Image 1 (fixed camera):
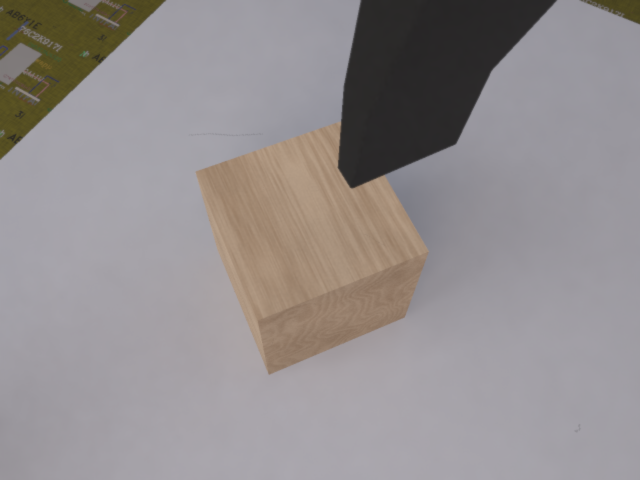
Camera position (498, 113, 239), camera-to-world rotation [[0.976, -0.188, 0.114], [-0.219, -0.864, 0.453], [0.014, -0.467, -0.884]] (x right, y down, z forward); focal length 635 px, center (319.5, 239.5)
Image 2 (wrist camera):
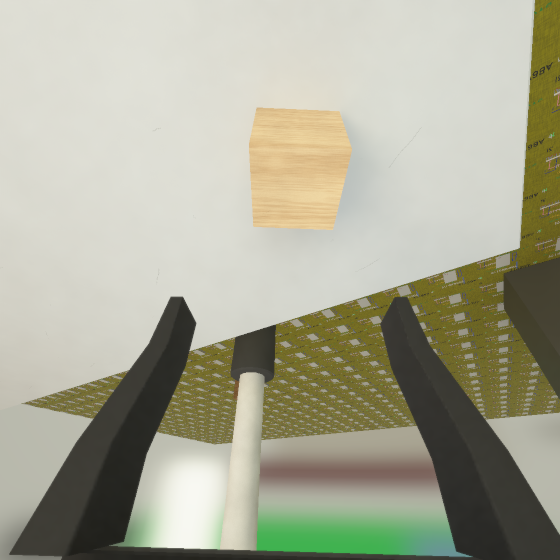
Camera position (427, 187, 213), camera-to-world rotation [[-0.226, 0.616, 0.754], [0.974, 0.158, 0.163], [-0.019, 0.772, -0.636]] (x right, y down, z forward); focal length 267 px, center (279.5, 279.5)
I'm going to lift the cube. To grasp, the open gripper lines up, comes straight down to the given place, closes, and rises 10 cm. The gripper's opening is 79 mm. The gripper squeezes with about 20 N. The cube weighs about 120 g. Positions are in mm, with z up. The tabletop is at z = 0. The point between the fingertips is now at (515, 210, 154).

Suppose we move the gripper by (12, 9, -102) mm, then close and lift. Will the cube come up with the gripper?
Yes

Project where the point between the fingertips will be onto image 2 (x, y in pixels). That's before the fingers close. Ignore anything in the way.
(296, 196)
